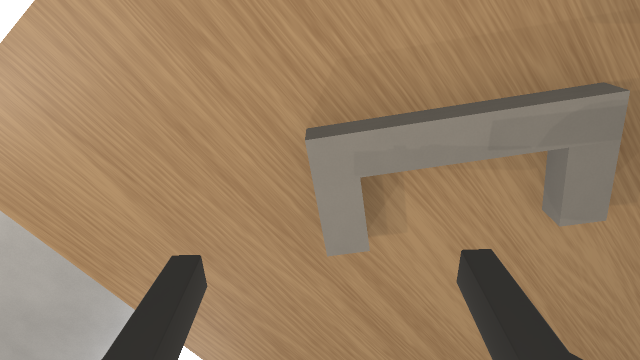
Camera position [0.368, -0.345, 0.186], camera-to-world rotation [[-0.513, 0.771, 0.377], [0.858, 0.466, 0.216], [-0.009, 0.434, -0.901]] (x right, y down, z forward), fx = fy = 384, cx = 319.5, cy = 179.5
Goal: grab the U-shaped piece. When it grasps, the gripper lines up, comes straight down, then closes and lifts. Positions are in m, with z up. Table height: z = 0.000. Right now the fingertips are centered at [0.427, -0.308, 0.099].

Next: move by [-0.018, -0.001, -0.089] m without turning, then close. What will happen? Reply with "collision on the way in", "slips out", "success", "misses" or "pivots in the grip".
collision on the way in

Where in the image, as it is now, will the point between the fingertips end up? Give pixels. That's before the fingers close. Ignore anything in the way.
[345, 121]

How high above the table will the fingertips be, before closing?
0.009 m
